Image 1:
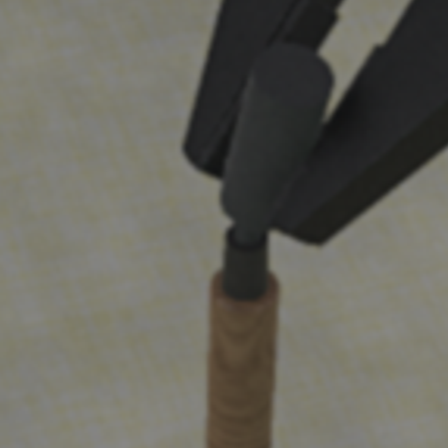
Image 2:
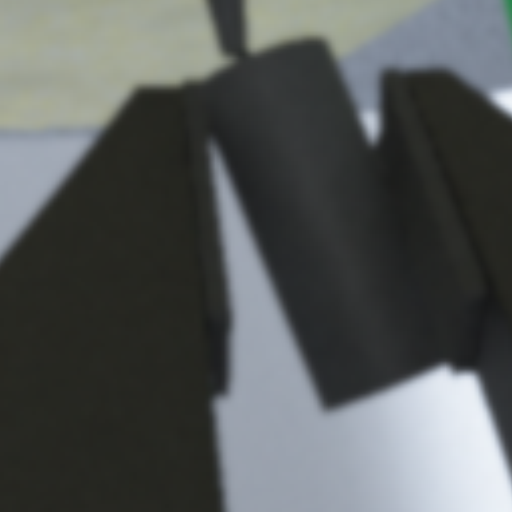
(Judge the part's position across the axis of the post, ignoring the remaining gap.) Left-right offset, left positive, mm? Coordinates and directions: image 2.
-2.2 mm
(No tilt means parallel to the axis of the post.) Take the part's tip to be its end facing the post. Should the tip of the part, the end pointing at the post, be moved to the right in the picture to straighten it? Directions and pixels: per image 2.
Yes
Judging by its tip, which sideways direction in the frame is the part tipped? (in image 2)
Left
